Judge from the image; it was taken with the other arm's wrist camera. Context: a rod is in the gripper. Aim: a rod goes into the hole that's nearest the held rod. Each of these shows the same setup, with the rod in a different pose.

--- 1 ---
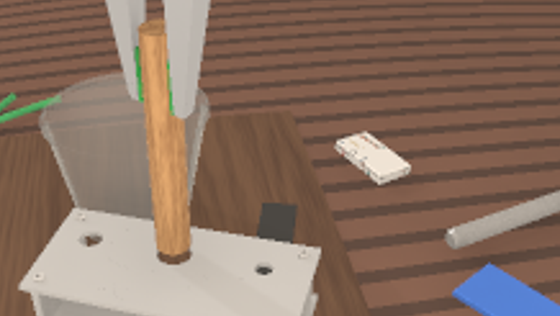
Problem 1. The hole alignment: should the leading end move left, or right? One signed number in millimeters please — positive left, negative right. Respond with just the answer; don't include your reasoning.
0
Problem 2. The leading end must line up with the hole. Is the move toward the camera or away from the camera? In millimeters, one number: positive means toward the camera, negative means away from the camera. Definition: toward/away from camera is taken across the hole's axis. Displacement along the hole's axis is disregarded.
0
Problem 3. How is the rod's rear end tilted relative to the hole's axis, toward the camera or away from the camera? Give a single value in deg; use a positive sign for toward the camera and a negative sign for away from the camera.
0
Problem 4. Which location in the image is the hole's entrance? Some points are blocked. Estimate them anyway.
[174, 253]

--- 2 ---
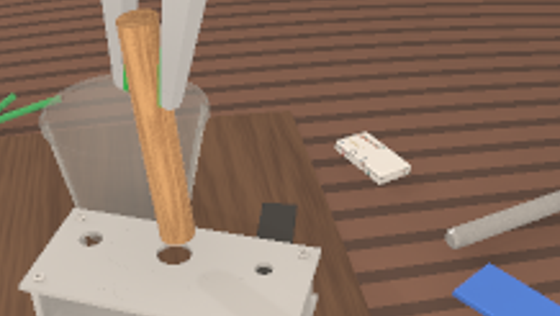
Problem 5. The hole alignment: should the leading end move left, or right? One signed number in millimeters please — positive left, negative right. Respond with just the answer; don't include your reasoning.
+2
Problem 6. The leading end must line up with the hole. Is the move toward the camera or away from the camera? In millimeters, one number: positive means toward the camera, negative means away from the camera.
-2
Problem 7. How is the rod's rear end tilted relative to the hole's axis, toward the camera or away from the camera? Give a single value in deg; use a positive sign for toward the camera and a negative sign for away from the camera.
+2
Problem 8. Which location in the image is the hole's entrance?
[174, 253]

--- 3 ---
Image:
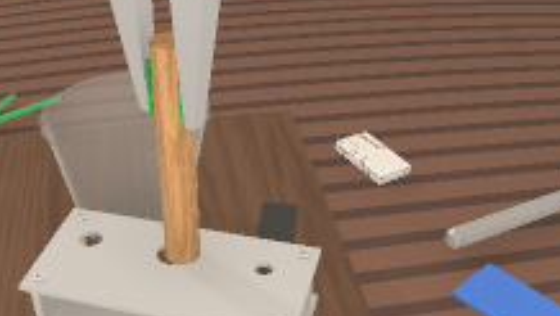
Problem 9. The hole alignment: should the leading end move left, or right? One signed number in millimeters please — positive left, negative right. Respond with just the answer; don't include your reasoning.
+3
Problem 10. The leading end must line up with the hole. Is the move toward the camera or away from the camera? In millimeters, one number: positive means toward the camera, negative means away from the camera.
-1
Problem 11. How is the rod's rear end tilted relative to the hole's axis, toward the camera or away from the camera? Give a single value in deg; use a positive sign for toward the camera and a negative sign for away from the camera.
0
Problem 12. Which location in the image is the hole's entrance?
[174, 253]

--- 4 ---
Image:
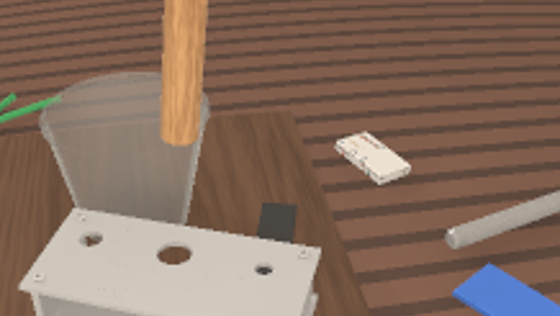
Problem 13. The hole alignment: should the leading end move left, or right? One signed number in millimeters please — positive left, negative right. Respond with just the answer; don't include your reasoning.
+4
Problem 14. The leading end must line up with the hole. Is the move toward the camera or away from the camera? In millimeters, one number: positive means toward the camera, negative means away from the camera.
-1
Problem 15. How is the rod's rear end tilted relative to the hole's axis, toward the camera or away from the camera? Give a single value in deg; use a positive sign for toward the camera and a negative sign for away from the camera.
+4
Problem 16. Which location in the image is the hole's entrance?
[174, 253]

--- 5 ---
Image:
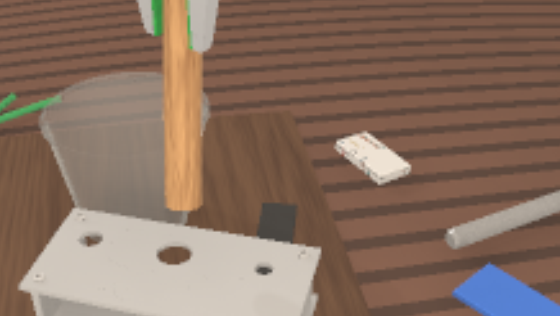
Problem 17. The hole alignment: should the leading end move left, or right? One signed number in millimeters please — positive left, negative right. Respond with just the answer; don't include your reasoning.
+4
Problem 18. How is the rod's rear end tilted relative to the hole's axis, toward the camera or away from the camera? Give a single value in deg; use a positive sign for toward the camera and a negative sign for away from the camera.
-15
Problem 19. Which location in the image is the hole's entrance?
[174, 253]

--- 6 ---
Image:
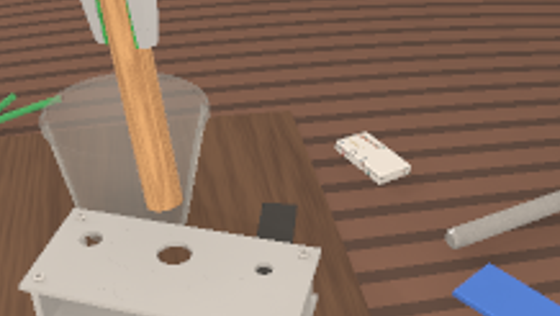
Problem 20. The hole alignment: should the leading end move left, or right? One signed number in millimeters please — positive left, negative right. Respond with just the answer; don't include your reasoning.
-2
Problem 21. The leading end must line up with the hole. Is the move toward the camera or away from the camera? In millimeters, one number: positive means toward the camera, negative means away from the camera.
-5
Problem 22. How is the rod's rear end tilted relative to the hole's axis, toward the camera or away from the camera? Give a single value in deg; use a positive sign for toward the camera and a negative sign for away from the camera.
-7
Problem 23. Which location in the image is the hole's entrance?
[174, 253]
